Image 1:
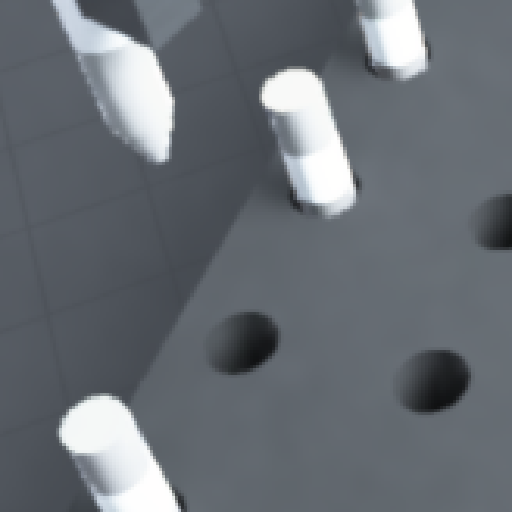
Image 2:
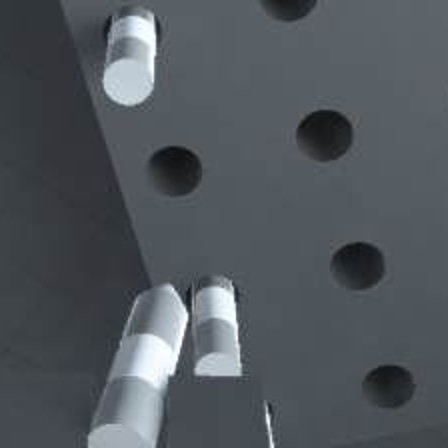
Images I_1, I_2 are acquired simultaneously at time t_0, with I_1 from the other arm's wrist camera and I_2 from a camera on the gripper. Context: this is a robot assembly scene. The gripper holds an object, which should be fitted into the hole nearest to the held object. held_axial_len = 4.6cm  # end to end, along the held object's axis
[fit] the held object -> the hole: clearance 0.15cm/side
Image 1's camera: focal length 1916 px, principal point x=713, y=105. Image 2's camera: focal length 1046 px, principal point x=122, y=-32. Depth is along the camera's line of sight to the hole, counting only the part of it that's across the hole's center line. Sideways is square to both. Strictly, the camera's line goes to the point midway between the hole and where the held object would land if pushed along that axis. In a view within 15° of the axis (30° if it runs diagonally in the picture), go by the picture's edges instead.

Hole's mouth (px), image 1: x=241, y=342
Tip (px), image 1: x=158, y=158
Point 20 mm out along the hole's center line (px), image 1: x=209, y=267
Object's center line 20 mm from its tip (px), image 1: x=113, y=50
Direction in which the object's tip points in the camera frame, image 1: [0.15, 0.79, 0.60]
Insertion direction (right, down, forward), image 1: [0.07, 0.69, 0.72]
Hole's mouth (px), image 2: x=174, y=171
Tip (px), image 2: x=166, y=289
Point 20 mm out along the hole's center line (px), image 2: x=175, y=219
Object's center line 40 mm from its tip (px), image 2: x=125, y=427
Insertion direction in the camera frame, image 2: [0.04, -0.30, 0.95]
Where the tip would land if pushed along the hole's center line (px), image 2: x=166, y=170
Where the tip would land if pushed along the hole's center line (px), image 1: x=234, y=337
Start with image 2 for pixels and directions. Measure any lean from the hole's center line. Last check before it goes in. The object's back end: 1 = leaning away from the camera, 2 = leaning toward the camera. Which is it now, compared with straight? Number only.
2
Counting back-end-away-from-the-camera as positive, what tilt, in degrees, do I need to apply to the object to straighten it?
6 degrees
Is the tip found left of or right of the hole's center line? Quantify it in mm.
Left, 2 mm
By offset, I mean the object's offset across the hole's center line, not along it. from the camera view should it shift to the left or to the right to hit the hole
to the right
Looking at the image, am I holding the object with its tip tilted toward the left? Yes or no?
No
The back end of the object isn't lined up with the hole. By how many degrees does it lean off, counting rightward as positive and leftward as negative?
-9°
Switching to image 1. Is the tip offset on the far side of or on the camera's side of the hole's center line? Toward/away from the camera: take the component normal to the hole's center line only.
Far side
